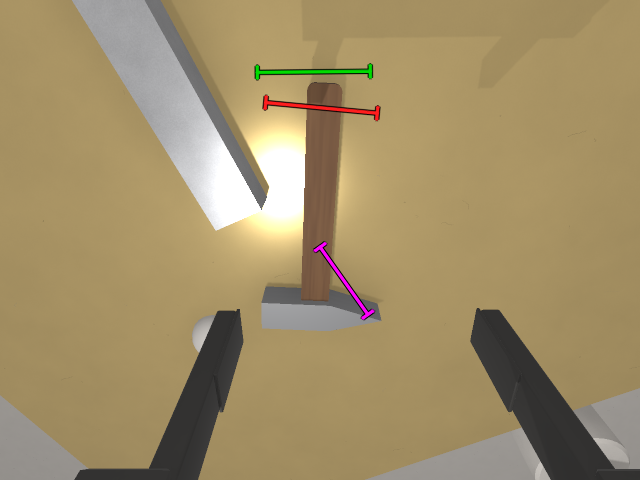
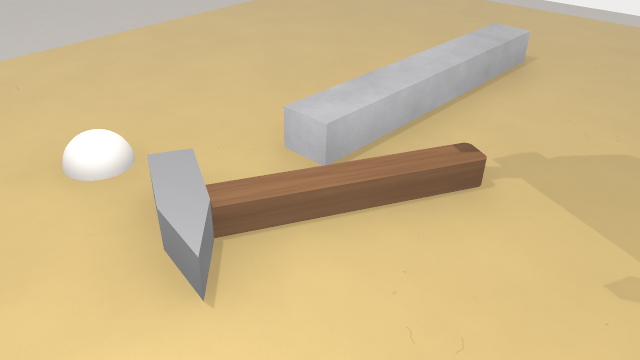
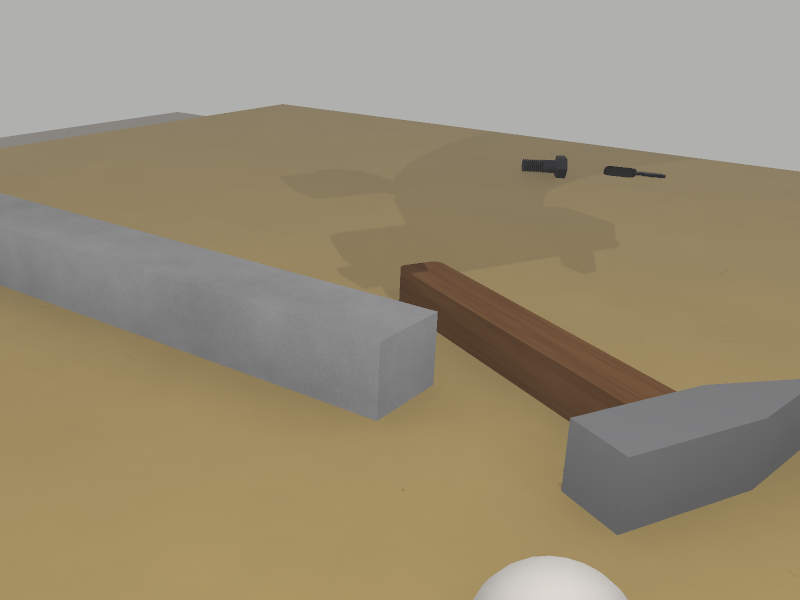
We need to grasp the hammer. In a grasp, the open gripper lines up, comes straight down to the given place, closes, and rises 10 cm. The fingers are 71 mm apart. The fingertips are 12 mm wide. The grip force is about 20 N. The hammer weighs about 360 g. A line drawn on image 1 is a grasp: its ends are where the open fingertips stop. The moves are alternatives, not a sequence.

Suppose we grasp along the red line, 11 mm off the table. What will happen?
It swings in the fingers, since they grip too far from its center of mass.

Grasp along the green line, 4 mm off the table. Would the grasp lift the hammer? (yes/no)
no
